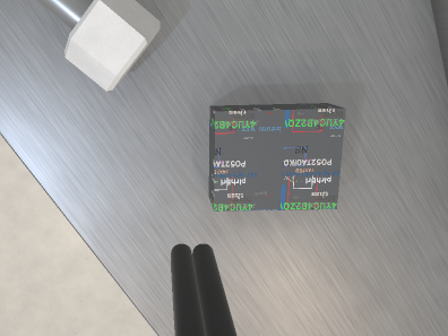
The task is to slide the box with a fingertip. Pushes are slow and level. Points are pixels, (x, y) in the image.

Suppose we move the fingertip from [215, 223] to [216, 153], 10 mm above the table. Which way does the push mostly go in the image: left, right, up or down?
up

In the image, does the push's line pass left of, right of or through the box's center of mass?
Left of it

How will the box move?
It slides, and turns clockwise by about 30° (seen from above).
